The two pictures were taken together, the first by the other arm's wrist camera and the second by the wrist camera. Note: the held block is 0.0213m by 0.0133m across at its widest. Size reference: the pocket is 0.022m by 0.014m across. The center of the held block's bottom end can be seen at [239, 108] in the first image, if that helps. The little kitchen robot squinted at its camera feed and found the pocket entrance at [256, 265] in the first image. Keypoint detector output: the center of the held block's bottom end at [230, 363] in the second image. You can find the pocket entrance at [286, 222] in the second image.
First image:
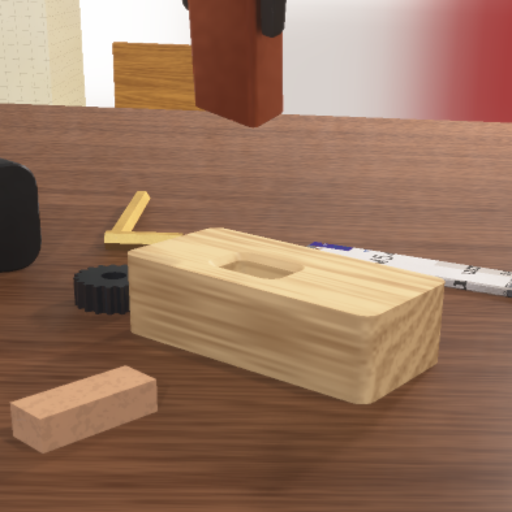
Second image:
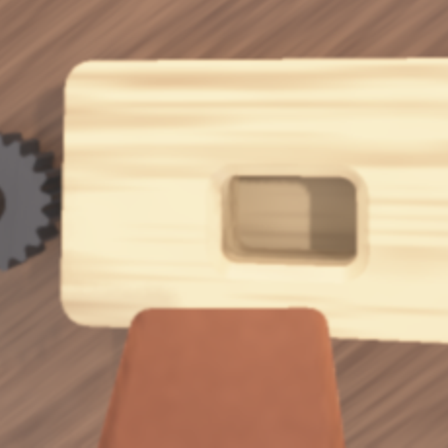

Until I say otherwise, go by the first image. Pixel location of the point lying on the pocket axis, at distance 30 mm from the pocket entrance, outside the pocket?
[257, 160]

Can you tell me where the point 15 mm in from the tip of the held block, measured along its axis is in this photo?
[236, 53]

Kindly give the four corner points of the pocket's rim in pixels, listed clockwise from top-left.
[211, 262], [242, 252], [301, 267], [271, 278]

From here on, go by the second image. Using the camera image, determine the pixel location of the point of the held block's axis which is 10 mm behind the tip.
[226, 422]

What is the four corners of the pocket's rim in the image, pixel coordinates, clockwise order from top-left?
[218, 175], [355, 177], [357, 270], [217, 265]

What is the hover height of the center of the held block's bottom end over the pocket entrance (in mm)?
45

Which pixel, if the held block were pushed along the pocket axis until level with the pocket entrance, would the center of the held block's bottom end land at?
[289, 278]

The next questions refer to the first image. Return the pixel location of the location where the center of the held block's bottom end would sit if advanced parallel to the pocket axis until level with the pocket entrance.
[238, 271]

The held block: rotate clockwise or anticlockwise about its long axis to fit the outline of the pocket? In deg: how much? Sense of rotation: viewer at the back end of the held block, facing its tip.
1.1° anticlockwise

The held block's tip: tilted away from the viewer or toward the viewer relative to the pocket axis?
Away

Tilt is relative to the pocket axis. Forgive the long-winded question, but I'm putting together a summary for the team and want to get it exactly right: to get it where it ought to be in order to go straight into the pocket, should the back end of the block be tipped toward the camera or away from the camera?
Away

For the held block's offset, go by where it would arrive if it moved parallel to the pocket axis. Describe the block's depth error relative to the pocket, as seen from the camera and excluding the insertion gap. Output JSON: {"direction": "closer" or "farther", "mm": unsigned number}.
{"direction": "closer", "mm": 7}
